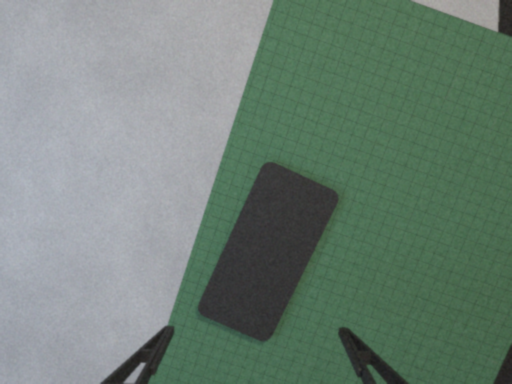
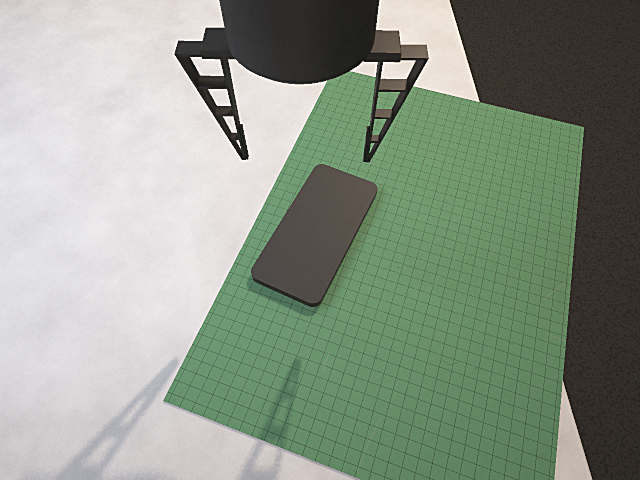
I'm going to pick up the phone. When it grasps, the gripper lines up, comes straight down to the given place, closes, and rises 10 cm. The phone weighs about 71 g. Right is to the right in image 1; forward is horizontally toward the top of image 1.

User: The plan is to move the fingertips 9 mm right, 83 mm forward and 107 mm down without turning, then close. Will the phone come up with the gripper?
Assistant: No
